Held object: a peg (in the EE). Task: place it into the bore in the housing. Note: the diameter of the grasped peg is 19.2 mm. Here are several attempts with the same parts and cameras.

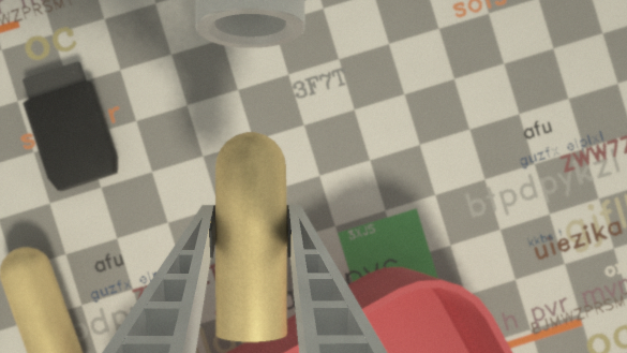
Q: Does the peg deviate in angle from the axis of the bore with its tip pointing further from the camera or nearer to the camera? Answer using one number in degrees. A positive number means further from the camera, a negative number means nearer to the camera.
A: 0
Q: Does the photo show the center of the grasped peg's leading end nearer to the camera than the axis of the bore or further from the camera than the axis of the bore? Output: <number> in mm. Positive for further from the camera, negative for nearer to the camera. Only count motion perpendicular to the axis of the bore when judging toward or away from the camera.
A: 0.0
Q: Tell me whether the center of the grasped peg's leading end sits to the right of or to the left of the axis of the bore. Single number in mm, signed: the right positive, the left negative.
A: 0.0
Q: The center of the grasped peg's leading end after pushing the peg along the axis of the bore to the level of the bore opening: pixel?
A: [250, 30]

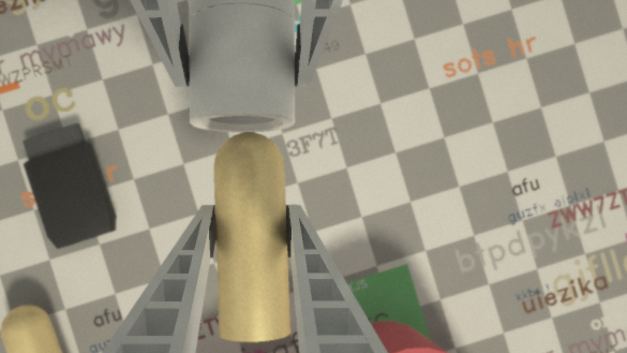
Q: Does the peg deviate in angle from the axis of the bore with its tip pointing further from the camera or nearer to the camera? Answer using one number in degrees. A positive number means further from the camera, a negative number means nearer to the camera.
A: 0
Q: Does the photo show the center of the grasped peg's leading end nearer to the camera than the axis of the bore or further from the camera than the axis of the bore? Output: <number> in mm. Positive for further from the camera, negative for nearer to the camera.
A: -5.8
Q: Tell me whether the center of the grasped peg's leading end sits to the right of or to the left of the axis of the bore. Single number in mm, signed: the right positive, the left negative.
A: 1.5
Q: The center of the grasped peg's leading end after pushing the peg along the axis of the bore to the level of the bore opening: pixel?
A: [247, 120]
